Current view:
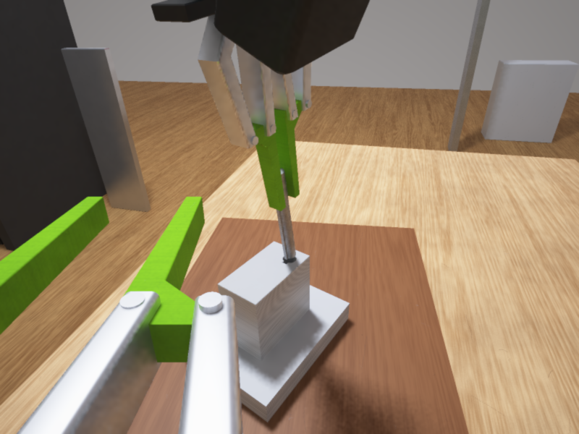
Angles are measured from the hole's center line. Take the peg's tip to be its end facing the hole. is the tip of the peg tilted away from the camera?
yes
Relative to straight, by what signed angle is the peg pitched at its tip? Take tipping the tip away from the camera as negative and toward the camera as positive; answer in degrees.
-8°
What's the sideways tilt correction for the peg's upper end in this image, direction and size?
Right, 5°
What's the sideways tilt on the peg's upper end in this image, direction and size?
Left, 5°
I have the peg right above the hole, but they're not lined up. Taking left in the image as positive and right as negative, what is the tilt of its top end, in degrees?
5°
